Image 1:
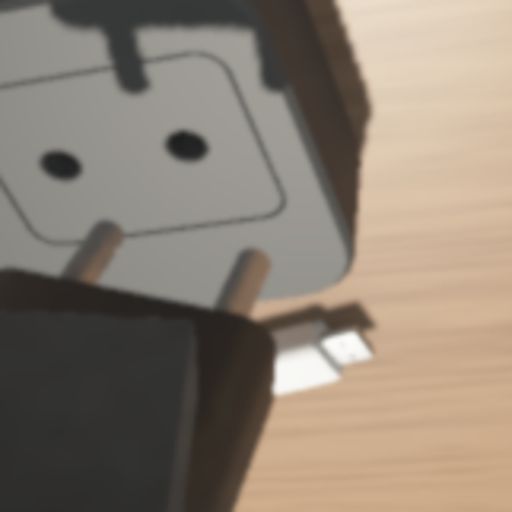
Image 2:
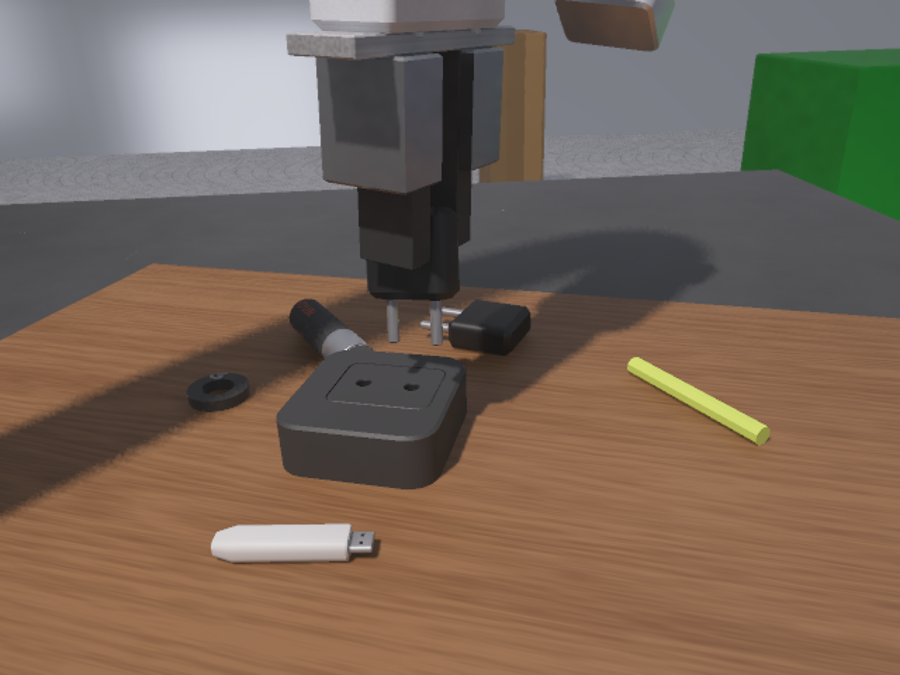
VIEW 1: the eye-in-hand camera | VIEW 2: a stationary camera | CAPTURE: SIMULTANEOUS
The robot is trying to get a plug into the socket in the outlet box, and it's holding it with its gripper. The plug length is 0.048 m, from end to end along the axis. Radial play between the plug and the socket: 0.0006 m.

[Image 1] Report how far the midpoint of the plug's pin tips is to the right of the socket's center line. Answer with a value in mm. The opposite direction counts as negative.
10
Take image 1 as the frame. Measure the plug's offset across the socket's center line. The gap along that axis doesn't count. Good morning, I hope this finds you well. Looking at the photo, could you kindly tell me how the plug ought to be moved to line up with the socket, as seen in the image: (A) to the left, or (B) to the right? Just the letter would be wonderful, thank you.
A
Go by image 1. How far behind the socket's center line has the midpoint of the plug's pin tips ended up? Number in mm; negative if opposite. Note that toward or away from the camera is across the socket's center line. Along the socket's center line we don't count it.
-6
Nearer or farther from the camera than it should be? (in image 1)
nearer
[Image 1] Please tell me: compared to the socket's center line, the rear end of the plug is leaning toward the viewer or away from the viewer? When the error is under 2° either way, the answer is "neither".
toward
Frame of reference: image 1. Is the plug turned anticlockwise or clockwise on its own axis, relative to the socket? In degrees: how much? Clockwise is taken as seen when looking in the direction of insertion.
18° clockwise
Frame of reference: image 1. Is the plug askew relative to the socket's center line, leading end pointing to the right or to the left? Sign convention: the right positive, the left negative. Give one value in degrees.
11
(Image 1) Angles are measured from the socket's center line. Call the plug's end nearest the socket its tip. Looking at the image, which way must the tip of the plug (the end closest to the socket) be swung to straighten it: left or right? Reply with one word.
left
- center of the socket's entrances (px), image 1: [122, 156]
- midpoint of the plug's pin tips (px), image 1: [181, 245]
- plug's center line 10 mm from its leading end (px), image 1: [154, 293]
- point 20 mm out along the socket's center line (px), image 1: [91, 268]
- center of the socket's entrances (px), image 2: [387, 384]
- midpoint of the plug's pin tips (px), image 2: [415, 343]
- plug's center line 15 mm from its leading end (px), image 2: [413, 302]
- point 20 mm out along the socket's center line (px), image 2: [383, 336]
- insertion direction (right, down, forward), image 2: [0.03, 0.91, 0.42]
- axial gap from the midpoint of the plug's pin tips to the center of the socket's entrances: 18 mm
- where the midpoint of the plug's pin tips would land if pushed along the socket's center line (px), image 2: [417, 387]
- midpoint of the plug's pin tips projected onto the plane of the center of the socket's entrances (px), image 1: [203, 144]
